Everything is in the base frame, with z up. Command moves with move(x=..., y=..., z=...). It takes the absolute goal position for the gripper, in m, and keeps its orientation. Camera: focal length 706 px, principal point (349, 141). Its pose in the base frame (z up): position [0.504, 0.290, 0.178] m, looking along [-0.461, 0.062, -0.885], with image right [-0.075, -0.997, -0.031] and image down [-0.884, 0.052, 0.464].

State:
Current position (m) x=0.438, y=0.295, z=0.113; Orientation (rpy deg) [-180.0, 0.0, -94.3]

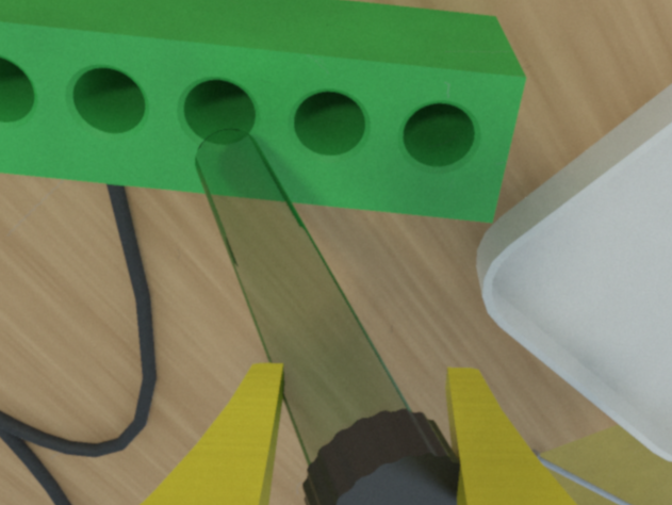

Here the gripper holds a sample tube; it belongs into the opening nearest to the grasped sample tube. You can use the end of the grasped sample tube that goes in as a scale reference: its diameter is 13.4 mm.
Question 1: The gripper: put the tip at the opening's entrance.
move(x=0.442, y=0.298, z=0.101)
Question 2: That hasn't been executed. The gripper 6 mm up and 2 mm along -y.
move(x=0.438, y=0.293, z=0.119)
